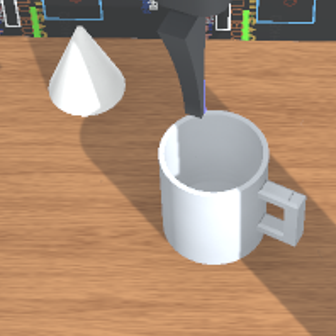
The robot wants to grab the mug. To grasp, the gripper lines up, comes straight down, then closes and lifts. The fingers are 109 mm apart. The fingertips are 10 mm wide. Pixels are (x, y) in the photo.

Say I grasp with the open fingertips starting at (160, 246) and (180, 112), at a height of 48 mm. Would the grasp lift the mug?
No.
